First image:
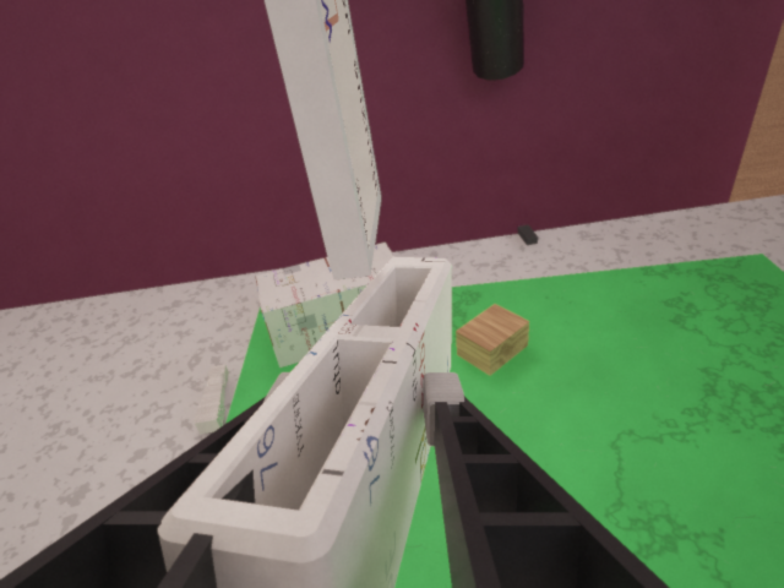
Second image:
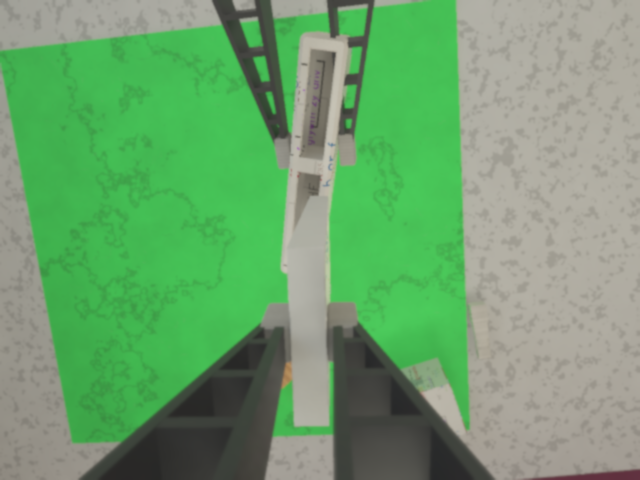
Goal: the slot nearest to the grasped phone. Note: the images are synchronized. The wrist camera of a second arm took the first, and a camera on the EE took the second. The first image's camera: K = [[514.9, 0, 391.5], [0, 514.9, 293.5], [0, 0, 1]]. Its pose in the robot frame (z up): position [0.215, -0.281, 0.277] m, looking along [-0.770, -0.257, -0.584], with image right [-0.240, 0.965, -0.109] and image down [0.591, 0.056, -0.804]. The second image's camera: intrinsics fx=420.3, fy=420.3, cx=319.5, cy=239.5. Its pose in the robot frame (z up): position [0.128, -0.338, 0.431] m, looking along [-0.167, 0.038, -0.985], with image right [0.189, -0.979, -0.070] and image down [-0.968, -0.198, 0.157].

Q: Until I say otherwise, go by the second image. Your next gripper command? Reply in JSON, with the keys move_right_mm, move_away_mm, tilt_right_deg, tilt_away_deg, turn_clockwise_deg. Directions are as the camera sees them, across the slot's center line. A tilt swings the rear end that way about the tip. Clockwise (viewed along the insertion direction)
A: {"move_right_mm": -12.5, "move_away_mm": -3.4, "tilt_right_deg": -1, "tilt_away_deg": 16, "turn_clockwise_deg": 9}
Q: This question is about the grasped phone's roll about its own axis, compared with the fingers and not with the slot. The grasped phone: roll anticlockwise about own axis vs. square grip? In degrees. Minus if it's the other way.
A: 0
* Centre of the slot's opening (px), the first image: (396, 290)
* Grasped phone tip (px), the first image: (360, 233)
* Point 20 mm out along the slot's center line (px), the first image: (394, 222)
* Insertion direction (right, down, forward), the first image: [0.03, 0.95, 0.32]
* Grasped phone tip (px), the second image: (320, 242)
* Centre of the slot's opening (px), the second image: (304, 218)
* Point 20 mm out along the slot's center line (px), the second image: (299, 233)
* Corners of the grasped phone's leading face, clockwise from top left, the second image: (310, 196), (328, 195), (330, 286), (313, 286)
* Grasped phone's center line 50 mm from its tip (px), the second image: (317, 267)
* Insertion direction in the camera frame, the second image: [0.12, -0.45, 0.88]
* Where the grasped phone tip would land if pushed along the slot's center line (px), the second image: (323, 230)
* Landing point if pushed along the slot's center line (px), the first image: (363, 283)
